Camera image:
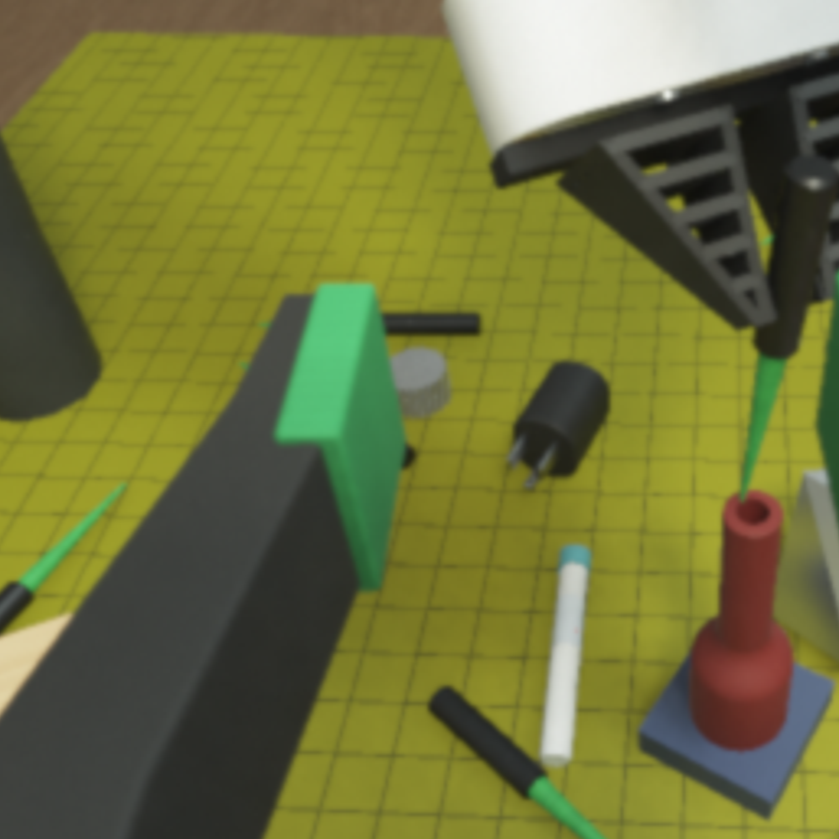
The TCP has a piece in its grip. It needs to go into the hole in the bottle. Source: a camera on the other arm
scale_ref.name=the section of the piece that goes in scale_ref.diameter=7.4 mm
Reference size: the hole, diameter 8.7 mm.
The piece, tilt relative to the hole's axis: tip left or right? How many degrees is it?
left, 6 deg

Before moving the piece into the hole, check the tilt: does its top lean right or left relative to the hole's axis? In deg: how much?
right, 6 deg

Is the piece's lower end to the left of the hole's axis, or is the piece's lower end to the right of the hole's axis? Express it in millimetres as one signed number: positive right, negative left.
-2.9

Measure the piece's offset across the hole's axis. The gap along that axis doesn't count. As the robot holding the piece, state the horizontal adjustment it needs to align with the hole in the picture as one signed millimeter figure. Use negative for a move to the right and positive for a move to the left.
-2.9 mm

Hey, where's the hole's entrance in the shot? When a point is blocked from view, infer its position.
[752, 511]

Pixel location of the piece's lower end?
[742, 498]

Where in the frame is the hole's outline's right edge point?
[770, 512]

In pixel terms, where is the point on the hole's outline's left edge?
[735, 510]

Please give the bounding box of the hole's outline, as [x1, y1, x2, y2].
[735, 498, 770, 525]

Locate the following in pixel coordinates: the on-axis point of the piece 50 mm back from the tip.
[773, 352]

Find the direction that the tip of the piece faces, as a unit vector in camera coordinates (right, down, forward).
[-0.09, 0.72, 0.69]

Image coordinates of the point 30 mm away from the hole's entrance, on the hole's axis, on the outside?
[758, 429]

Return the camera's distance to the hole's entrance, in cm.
28.1 cm

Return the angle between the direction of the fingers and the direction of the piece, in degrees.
46 deg

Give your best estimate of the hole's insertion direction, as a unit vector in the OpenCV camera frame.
[0.01, 0.72, 0.69]

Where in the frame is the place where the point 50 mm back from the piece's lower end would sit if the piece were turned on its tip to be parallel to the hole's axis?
[751, 352]

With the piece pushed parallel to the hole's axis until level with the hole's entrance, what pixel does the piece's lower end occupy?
[741, 505]

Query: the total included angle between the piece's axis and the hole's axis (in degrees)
6 deg
